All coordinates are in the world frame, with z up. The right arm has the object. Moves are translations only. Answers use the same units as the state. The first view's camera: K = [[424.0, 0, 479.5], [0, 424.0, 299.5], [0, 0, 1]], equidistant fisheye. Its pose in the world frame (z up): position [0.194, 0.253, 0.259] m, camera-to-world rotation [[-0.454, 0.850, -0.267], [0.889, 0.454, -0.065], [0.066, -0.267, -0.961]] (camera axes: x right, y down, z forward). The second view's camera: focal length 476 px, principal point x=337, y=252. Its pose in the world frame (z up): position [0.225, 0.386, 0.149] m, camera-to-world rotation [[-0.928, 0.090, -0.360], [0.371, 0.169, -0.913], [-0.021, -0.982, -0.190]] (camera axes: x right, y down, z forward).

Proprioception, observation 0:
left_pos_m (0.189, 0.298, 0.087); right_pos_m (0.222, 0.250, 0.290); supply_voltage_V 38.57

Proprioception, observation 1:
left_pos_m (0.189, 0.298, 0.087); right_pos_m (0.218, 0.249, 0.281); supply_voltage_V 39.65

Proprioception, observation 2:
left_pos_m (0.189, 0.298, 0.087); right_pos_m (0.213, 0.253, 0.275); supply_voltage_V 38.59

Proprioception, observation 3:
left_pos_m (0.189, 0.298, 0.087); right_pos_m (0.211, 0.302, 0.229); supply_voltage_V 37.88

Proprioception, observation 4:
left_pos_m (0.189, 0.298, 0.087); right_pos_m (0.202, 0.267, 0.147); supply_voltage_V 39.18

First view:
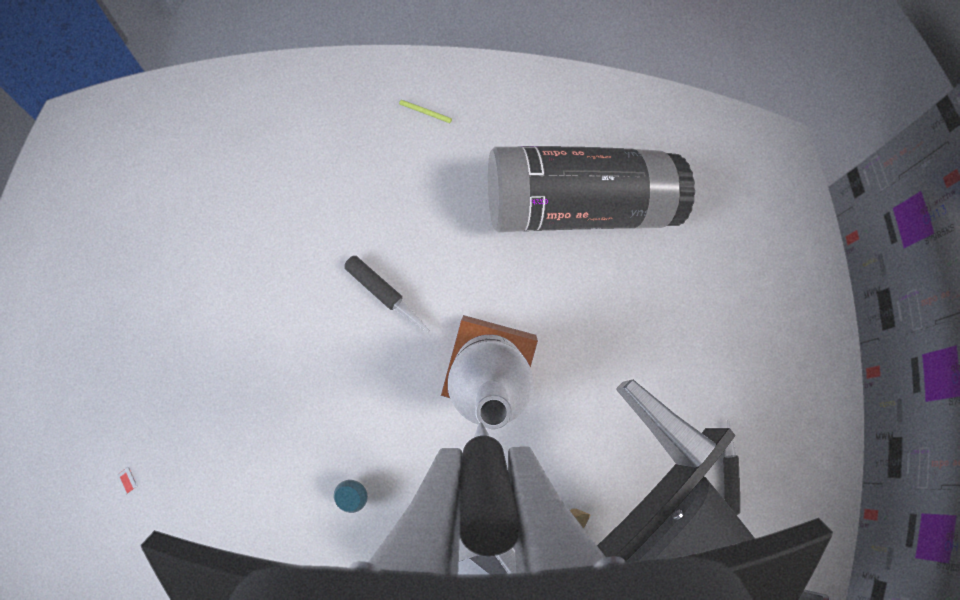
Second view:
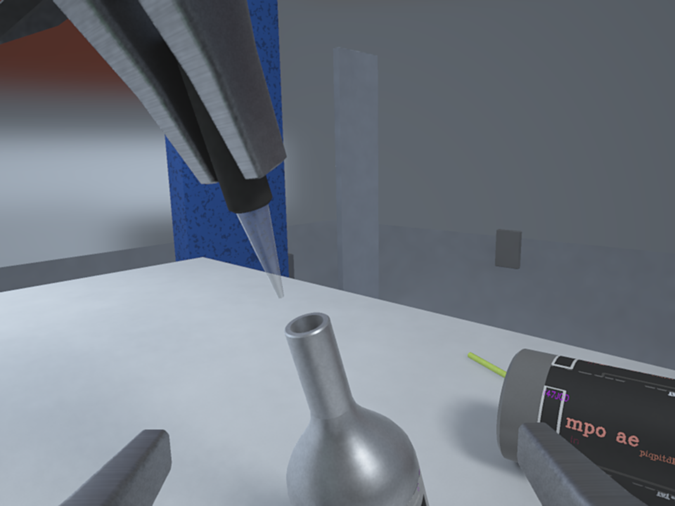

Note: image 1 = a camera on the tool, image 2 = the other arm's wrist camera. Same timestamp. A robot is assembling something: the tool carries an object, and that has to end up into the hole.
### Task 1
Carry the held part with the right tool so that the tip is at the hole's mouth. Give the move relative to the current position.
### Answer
(-0.006, 0.003, -0.008)

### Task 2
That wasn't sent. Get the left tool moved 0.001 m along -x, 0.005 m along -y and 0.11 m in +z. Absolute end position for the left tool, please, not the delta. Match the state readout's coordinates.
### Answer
(0.188, 0.293, 0.197)

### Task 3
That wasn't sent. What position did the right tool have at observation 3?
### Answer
(0.211, 0.302, 0.229)
